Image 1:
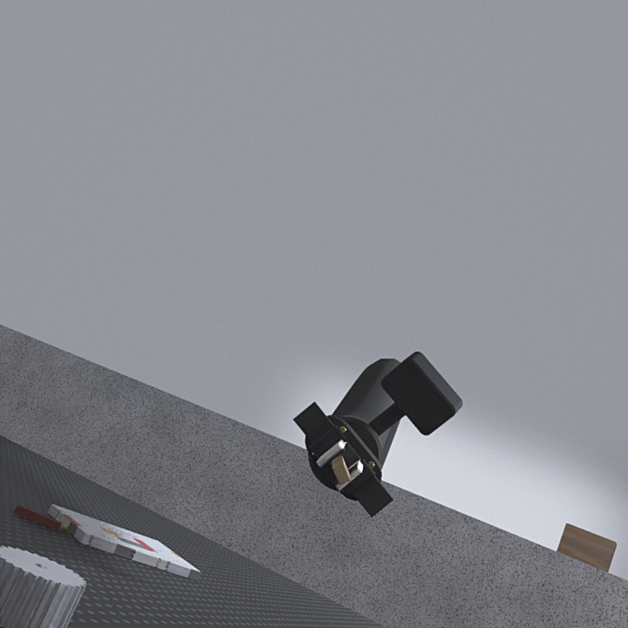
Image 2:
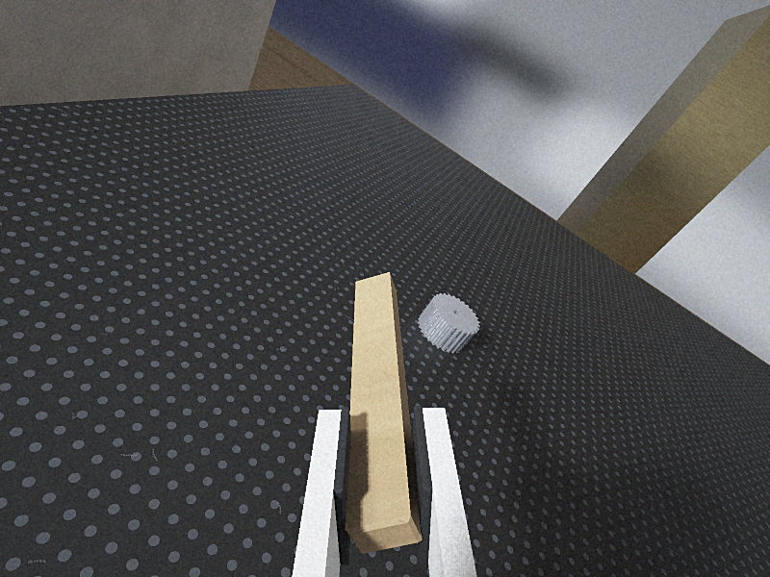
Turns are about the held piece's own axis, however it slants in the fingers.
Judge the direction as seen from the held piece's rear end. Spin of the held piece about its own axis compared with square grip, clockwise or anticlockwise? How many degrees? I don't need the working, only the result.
17 degrees anticlockwise

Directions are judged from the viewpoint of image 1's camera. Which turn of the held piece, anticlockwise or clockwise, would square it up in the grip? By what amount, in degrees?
17 degrees anticlockwise
